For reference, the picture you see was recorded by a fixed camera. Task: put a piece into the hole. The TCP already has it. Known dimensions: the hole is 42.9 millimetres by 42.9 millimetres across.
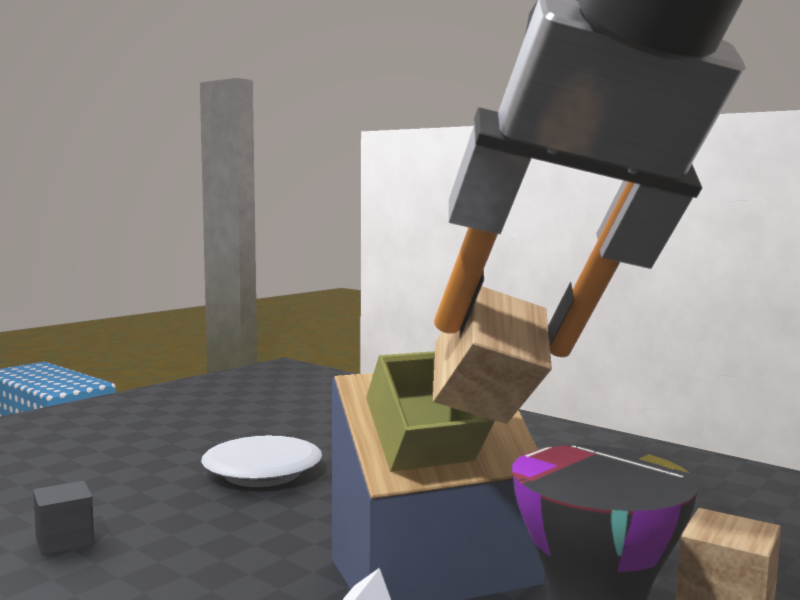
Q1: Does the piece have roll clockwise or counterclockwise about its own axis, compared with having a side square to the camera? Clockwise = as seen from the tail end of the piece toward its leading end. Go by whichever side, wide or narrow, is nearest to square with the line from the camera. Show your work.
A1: Across its leading end, its midline runs from (434, 372) to (503, 393)
Square to the camera, that would run from (439, 360) to (500, 405)
So it's rolled about 26° counterclockwise
Answer: Counterclockwise
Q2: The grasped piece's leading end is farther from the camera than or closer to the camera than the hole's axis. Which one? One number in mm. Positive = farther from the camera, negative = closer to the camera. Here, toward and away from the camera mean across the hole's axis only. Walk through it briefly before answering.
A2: Leading end at (469, 382), hole at (436, 387)
Gap along the axis ≈ 3.7 mm
Pushed straight in, it lands at (467, 387)
Its miss has a component of 12.5 px farther from the camera
Scale that way ≈ 1.37 px/mm
Offset = 12.5 / 1.37 = 9.1 mm
Answer: +9.1
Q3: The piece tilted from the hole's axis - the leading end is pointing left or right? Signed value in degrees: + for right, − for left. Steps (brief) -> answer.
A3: Leading end at (469, 382)
30 mm back along its center line: (494, 348)
If it were straight, that would be at (486, 344)
The difference has a component of 8.9 px right
At about 2.0 px/mm, that's 8.9 / 2.0 = 4.4 mm
Its tail end leans asin(4.4 / 30) = 8° that way, so its leading end points left
Answer: -8
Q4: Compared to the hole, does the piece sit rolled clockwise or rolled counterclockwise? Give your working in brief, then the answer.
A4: Across its leading end, its midline runs from (434, 372) to (503, 393)
Matched to the hole, that would run from (436, 382) to (501, 382)
So it's rolled about 20° clockwise
Answer: Clockwise
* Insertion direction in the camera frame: [-0.22, 0.71, 0.67]
